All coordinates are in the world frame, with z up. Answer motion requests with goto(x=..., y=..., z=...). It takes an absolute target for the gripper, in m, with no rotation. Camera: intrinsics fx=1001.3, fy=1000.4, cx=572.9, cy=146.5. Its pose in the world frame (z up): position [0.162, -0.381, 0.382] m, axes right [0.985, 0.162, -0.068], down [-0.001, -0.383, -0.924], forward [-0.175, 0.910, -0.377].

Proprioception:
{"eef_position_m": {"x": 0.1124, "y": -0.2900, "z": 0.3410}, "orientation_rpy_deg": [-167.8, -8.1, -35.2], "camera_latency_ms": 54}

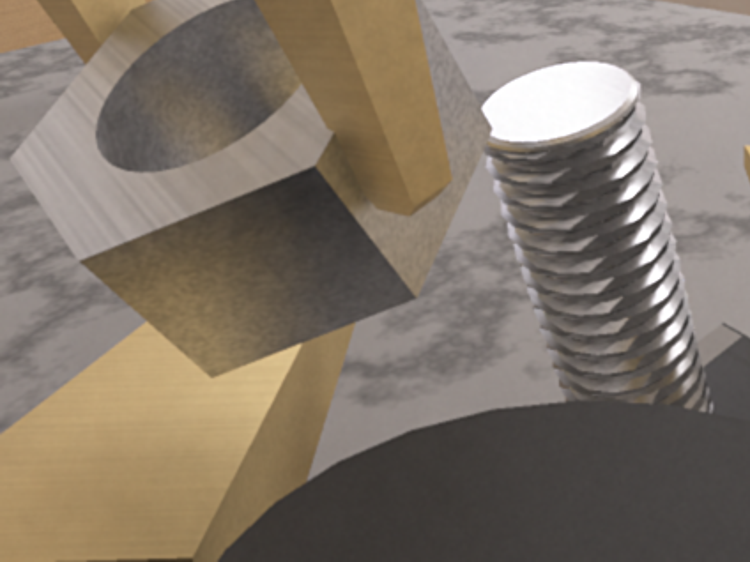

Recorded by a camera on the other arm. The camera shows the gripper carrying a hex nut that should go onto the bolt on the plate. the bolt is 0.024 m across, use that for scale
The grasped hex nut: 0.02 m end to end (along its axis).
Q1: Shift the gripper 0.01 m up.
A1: goto(x=0.1124, y=-0.2900, z=0.3510)
